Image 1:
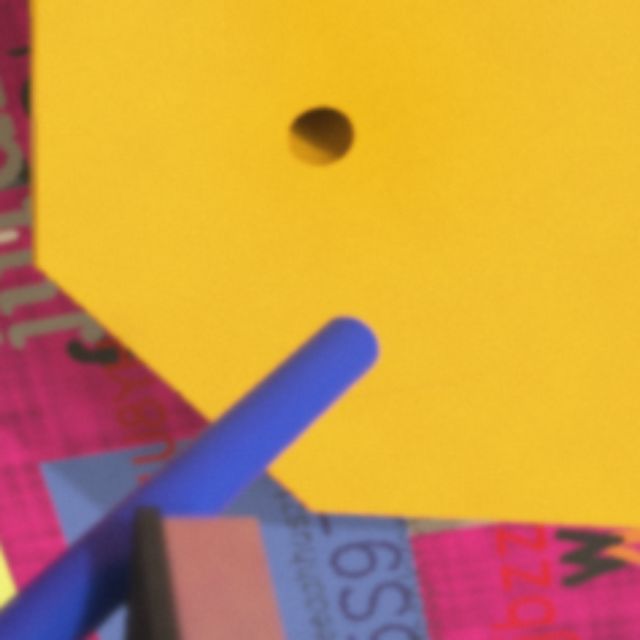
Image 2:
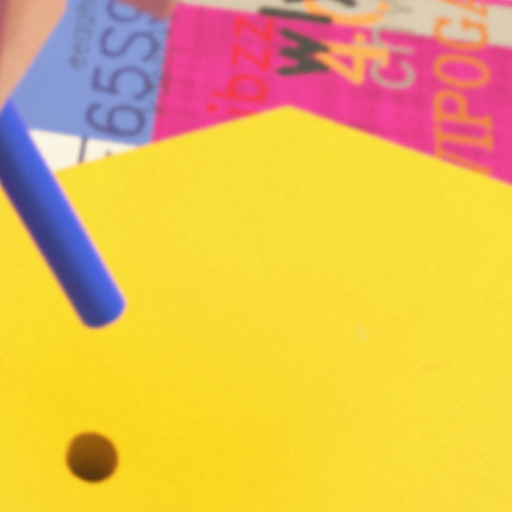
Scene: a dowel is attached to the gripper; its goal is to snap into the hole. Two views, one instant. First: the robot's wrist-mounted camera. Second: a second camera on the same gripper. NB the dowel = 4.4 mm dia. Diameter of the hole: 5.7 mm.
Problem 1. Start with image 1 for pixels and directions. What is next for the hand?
Swing the dowel's tail end 29° right and 12° away from the camera, pivoting on its tip. Move the dowel 0.6 mm toward the camera. Then push it straight in.
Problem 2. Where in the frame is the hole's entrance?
[320, 136]
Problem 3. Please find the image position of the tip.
[349, 345]
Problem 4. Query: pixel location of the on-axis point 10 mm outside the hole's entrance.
[329, 192]
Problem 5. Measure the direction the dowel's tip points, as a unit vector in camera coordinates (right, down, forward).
[0.61, -0.42, 0.67]
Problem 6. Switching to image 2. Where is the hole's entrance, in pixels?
[91, 457]
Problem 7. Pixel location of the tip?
[102, 309]
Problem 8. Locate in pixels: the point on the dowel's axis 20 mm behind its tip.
[4, 141]
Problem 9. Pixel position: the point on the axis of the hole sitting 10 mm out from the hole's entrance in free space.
[95, 413]
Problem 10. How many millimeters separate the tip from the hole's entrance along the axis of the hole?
31.1 mm
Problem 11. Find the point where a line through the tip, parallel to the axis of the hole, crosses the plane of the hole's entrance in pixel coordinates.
[88, 461]
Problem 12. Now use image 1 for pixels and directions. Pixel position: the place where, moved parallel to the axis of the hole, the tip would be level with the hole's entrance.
[318, 143]
